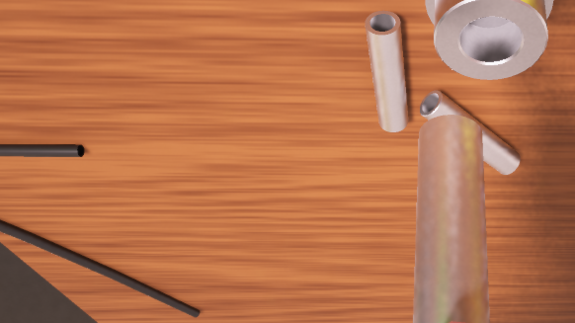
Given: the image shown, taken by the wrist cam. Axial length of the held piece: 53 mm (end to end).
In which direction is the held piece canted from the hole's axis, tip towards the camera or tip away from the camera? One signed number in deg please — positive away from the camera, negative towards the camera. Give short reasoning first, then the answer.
If it were straight, the held piece would be seen about 52° from end-on
It's seen about 52° from end-on
Its rear end leans 52 - 52 = 0°
So: 0
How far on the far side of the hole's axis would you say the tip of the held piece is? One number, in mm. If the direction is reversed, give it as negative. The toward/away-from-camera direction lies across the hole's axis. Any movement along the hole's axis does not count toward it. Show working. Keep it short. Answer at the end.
Tip at (450, 135), hole at (490, 41)
Gap along the axis ≈ 19.9 mm
Pushed straight in, it lands at (451, 59)
Its miss has a component of 16.8 px away from the camera
Scale that way ≈ 3.57 px/mm
Offset = 16.8 / 3.57 = 4.7 mm
So: 4.7
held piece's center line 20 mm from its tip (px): (451, 226)
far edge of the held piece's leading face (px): (451, 154)
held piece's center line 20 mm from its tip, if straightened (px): (449, 227)
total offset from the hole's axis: 9.4 mm
